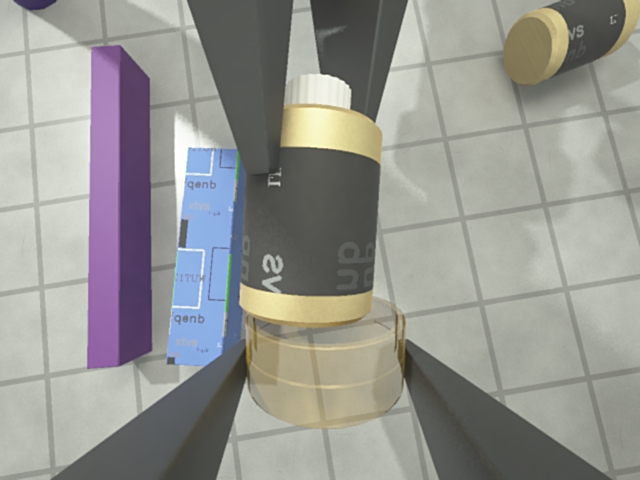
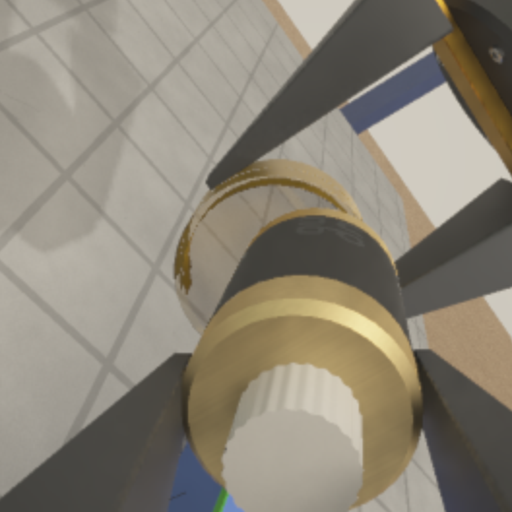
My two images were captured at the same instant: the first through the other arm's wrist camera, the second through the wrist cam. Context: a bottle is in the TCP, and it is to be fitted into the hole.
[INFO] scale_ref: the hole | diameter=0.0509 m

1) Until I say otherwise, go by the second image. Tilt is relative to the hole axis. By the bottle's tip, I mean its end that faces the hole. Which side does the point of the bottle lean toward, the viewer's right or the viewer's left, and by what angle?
The viewer's right, 6°

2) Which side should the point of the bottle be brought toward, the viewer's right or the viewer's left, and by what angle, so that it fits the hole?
The viewer's left, 6°

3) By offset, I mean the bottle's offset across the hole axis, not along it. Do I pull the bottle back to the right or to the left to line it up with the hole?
left
